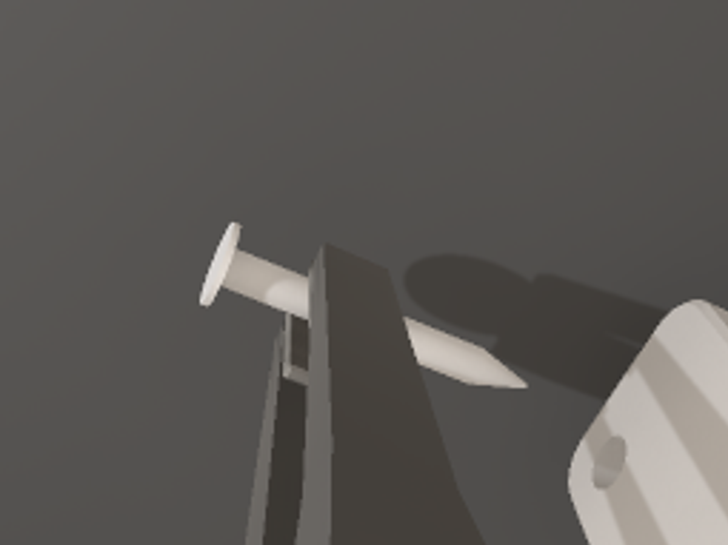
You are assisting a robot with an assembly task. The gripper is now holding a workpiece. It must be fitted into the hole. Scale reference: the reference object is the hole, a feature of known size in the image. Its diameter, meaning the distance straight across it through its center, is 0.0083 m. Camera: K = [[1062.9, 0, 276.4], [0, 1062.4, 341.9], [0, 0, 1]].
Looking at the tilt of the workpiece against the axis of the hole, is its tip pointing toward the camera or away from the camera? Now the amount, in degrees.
away, 1.3 degrees

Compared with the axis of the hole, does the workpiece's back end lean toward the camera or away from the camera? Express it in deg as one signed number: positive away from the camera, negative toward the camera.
-1.3

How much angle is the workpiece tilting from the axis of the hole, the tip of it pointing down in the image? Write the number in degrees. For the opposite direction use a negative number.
-0.8

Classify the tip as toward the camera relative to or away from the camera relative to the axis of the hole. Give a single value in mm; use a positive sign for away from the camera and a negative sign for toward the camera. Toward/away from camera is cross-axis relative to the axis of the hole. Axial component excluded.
2.6

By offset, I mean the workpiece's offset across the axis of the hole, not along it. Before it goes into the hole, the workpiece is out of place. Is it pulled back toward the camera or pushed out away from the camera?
Pushed out
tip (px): (525, 385)
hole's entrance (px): (609, 462)
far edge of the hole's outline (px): (596, 456)
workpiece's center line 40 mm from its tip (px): (267, 283)
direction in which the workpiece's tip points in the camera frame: [0.92, 0.36, 0.18]
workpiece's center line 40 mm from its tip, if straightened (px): (268, 279)
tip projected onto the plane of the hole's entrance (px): (616, 423)
